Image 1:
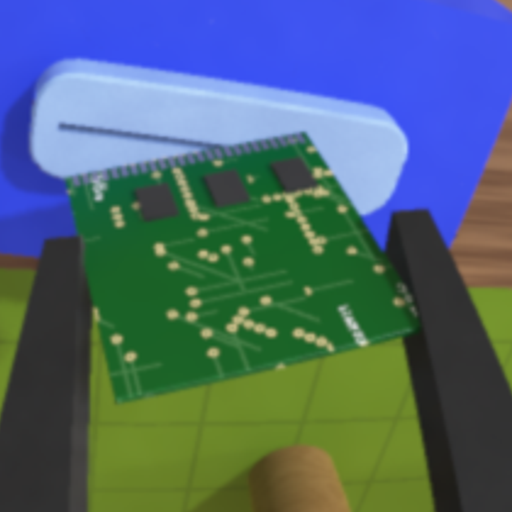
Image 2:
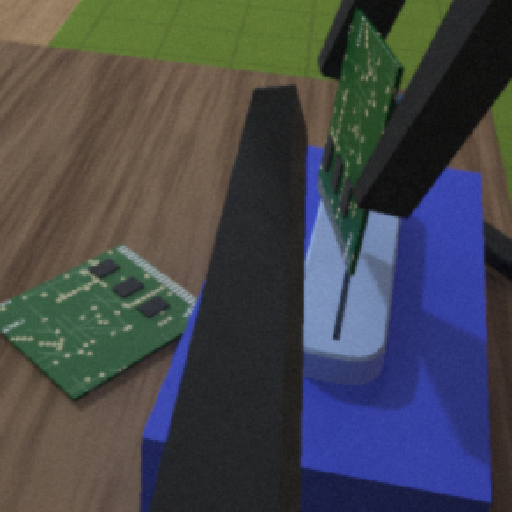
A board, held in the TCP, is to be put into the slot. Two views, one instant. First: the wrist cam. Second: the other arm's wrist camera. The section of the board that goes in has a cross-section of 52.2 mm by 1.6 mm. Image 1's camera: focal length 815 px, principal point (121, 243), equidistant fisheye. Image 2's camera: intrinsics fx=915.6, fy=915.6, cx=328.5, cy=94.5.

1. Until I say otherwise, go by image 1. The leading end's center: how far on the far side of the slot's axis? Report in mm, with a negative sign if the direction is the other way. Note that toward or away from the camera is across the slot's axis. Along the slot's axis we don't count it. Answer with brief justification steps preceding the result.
Image 1: leading end at (187, 155), slot at (171, 141)
Image 2: leading end at (333, 226), slot at (346, 279)
Let g be the gap along the axis, d the offset away from image 1's camera, and s the offset to the right in image 1
s ≈ 2.8 mm
In image 1 it looks 3.7 mm out along the axis: 0.47 g + 0.88 d - 0.01 s = 3.7
In image 2 it looks 14.2 mm out along the axis: 0.78 g + 0.24 d + 0.57 s = 14.2
Solving: g = 17.8 mm, d = -5.3 mm
So: -5.3
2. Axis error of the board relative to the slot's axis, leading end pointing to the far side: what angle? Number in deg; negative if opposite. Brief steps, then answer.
Leading end at (187, 155)
50 mm back along its center line: (262, 325)
If it were straight, that would be at (226, 306)
The difference has a component of 29.2 px to the far side
At about 4.67 px/mm, that's 29.2 / 4.67 = 6.3 mm
Its rear end leans asin(6.3 / 50) = 7° that way, so its leading end points to the near side
So: -7
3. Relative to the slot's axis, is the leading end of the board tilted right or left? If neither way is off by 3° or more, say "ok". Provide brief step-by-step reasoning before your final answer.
Leading end at (187, 155)
50 mm back along its center line: (262, 325)
If it were straight, that would be at (226, 306)
The difference has a component of 30.8 px right
At about 6.21 px/mm, that's 30.8 / 6.21 = 5.0 mm
Its rear end leans asin(5.0 / 50) = 6° that way, so its leading end points left
So: Left
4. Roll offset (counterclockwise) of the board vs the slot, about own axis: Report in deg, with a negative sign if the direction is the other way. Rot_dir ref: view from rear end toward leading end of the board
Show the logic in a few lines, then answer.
Across its leading end, its midline runs from (67, 179) to (302, 134)
Matched to the slot, that would run from (67, 148) to (296, 162)
So it's rolled about 17° counterclockwise
So: 17
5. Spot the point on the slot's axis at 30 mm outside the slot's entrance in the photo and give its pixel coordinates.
(187, 210)
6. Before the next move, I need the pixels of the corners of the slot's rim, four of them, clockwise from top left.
(59, 123), (278, 153), (276, 160), (58, 130)
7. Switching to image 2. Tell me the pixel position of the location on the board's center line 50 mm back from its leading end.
(370, 65)
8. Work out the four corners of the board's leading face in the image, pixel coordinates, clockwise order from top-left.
(316, 186), (321, 186), (353, 275), (348, 274)
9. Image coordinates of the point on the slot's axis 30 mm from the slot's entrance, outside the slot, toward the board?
(359, 195)
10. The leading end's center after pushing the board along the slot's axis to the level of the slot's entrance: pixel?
(327, 275)
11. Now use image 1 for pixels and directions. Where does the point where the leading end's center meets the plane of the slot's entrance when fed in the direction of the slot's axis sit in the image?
(178, 118)
